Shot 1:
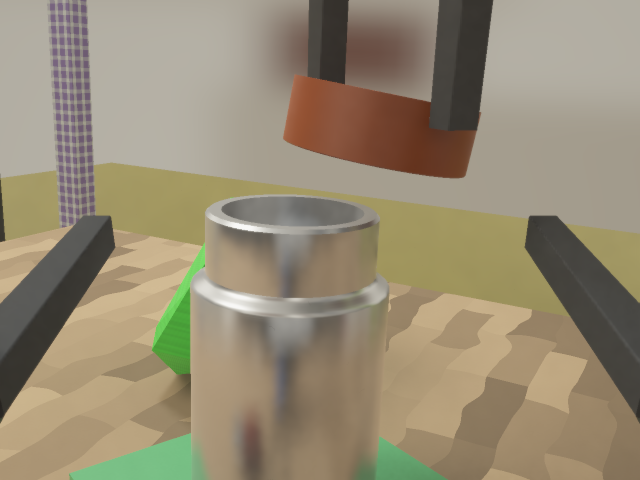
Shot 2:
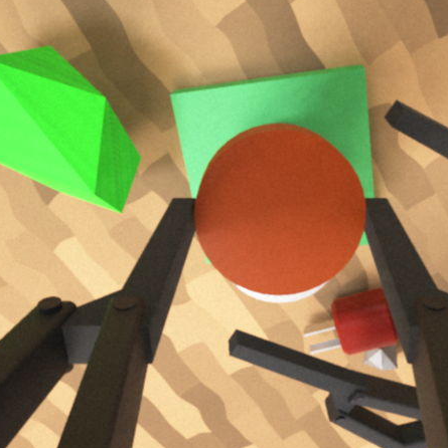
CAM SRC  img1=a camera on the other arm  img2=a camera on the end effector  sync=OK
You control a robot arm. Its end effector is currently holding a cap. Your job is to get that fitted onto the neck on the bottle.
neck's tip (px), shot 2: (279, 251)
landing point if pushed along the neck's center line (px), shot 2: (277, 187)
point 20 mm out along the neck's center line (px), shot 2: (279, 279)
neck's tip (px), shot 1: (293, 210)
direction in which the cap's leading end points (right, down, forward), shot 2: [-0.06, -0.28, 0.96]
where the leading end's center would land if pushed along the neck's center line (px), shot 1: (370, 203)

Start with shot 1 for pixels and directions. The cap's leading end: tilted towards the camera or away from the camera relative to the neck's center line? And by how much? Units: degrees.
1 degree towards

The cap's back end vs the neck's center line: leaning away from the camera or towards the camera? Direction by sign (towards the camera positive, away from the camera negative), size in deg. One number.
-1
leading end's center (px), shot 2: (277, 201)
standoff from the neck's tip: 13.2 mm
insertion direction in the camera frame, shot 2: [0.00, -0.41, 0.91]
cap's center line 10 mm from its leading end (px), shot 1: (381, 120)
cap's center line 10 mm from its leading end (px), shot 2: (279, 209)

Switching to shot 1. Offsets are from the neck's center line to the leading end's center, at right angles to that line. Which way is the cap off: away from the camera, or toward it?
away

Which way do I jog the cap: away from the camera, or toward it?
toward
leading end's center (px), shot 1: (373, 156)
